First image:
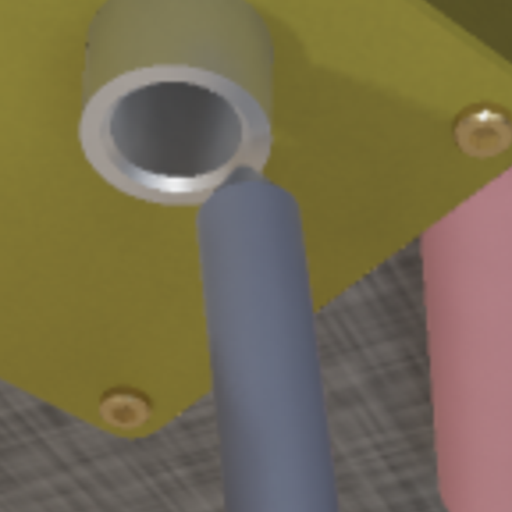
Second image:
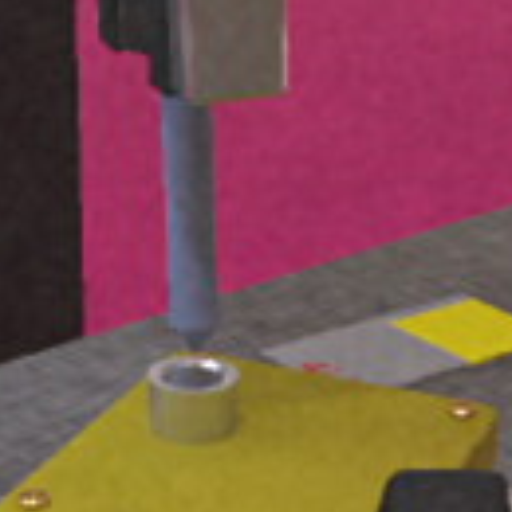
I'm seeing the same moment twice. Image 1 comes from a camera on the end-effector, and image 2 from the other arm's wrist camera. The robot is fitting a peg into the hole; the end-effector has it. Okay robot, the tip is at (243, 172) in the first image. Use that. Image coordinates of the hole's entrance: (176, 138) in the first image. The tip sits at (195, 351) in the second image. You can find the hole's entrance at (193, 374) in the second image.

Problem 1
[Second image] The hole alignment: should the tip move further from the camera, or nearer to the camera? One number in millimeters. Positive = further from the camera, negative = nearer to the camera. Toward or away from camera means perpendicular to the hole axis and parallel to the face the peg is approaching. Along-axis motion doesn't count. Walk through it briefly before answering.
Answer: The second image: tip at (195, 351), hole at (193, 374)
The first image: tip at (243, 172), hole at (176, 138)
Let g be the gap along the axis, d the offset away from the second image's camera, and s the offset to the right in the second image
s ≈ 0.4 mm
In the second image it looks 3.6 mm out along the axis: 0.91 g + 0.4 d = 3.6
In the first image it looks 5.1 mm across the axis (right is positive): 0.98 d - 0.21 s = 5.1
Solving: g = 1.6 mm, d = 5.3 mm
Final answer: -5.3

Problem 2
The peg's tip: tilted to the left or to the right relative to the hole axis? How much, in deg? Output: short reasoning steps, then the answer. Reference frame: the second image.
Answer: Tip at (195, 351)
30 mm back along its center line: (188, 167)
If it were straight, that would be at (195, 172)
The difference has a component of 6.9 px to the left
At about 6.54 px/mm, that's 6.9 / 6.54 = 1.1 mm
Its tail end leans asin(1.1 / 30) = 2° that way, so its tip points to the right
Final answer: 2° right

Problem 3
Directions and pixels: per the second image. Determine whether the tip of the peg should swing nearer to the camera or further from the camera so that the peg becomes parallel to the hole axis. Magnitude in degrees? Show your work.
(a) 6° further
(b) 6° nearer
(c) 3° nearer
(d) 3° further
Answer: Tip at (195, 351)
30 mm back along its center line: (188, 167)
If it were straight, that would be at (195, 172)
The difference has a component of 5.8 px further from the camera
At about 1.99 px/mm, that's 5.8 / 1.99 = 2.9 mm
Its tail end leans asin(2.9 / 30) = 6° that way, so its tip points nearer to the camera
Final answer: a
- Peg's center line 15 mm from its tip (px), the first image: (261, 328)
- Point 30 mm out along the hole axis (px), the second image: (193, 193)
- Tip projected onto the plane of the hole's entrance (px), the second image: (195, 360)
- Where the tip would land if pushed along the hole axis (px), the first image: (243, 157)

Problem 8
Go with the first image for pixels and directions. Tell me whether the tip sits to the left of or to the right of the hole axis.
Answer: Right

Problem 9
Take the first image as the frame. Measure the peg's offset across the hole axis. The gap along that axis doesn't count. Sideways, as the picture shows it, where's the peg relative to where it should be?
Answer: Too far right

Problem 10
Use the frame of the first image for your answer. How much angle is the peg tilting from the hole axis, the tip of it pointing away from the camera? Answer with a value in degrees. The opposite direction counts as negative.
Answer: +1
